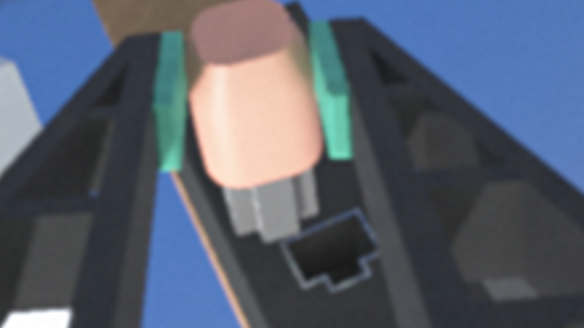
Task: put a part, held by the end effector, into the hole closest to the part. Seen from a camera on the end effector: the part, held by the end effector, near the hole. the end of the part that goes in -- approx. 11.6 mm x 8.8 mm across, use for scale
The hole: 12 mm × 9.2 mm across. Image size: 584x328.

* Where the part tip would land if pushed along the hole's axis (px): (273, 234)
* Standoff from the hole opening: 7.9 mm
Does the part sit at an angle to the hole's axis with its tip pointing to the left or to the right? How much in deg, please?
Right, 3 degrees
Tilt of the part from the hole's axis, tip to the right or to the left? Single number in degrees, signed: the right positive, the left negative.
3
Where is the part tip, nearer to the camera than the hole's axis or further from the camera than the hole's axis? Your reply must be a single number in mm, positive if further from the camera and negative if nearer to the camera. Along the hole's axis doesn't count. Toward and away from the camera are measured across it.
2.3
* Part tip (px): (271, 205)
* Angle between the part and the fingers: 62 degrees
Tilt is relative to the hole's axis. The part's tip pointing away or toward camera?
toward
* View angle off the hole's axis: 29 degrees
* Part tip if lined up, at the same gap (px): (331, 219)
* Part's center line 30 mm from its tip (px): (247, 67)
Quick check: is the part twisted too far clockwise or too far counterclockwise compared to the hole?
clockwise
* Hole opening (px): (331, 247)
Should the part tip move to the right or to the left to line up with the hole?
Right
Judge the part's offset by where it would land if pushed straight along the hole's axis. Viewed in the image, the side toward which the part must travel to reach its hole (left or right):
Right
